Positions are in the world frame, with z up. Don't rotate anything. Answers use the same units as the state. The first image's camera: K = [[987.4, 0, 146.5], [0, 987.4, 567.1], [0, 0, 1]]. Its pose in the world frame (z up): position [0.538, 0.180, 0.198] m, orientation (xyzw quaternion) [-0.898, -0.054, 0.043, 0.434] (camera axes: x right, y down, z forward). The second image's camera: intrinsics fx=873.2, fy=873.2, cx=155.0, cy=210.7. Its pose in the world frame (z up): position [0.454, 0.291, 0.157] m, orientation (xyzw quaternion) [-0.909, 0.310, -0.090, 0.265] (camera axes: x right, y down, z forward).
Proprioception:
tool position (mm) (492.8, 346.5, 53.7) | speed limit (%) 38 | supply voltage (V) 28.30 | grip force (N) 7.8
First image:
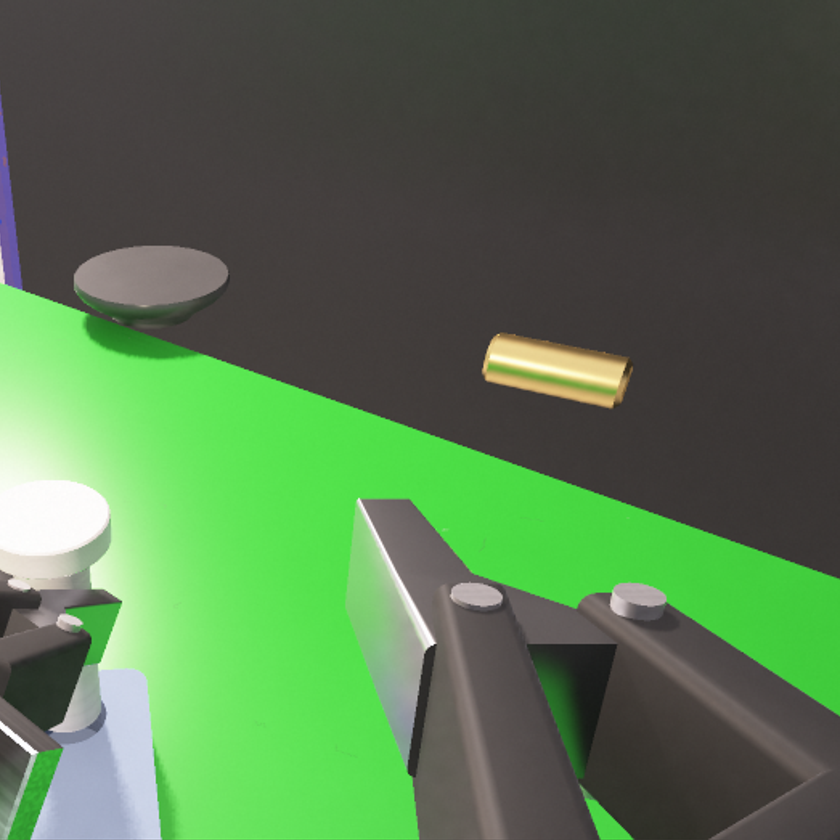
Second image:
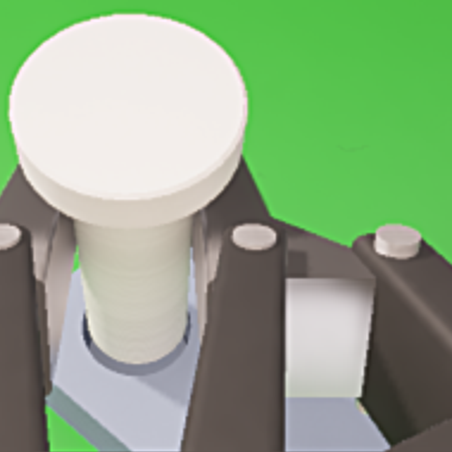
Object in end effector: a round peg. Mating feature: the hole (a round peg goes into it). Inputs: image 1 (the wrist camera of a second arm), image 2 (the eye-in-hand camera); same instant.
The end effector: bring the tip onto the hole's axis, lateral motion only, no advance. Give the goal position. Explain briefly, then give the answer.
Now at (492.8, 346.5, 53.7)
Move by (-0.1, 0.3, 0.0)
x: 492.8 - 0.1 = 492.7
y: 346.5 + 0.3 = 346.8
z: 53.7 + 0.0 = 53.7
Answer: (492.7, 346.8, 53.7)
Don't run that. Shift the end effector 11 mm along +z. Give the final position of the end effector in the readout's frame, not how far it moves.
(492.8, 346.5, 64.7)
